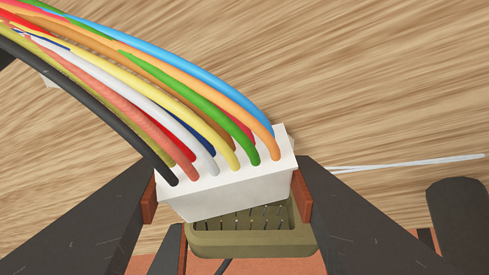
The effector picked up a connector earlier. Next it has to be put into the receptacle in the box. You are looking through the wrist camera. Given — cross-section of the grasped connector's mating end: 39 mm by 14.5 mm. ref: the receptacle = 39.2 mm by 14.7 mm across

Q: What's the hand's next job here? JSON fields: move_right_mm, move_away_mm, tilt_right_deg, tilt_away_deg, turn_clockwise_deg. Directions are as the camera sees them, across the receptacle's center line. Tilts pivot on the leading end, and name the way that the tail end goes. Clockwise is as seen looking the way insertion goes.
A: {"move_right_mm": 4.3, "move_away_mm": -3.7, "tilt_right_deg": 7, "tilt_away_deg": 8, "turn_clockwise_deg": 12}

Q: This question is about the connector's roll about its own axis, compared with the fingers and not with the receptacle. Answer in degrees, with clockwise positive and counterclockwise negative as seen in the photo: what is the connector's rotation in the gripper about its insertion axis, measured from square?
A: -12°

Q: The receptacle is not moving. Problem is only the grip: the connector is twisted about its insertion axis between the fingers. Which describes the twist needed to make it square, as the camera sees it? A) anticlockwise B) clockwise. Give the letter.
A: B
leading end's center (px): (234, 192)
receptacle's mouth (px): (244, 211)
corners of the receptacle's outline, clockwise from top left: (195, 194), (291, 194), (295, 229), (192, 230)
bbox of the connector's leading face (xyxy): [181, 163, 290, 224]
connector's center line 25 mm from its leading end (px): (225, 166)
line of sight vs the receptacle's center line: 22°
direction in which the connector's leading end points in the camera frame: [0.08, 0.47, 0.88]
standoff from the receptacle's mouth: 8.8 mm
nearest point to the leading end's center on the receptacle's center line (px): (245, 202)
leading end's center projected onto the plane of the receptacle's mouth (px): (234, 202)
